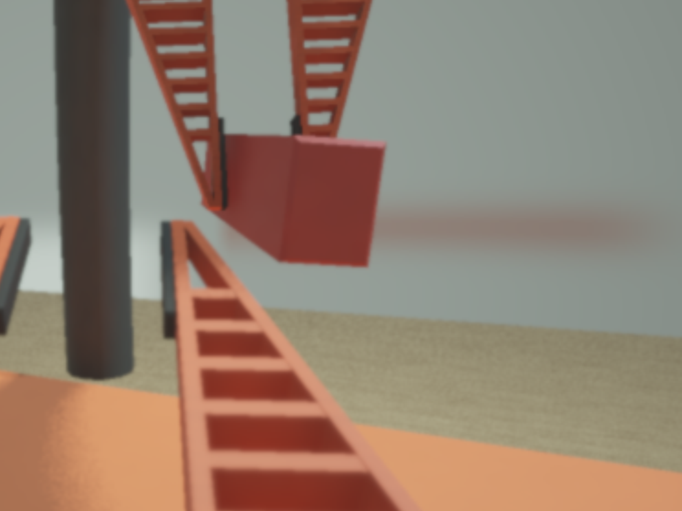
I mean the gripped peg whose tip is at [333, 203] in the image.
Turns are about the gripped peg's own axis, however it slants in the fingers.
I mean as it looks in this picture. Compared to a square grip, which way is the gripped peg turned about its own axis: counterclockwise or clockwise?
Clockwise
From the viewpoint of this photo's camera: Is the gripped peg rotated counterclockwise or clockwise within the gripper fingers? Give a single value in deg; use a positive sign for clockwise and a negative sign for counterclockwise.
+6
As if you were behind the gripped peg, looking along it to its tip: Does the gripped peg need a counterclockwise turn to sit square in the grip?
No
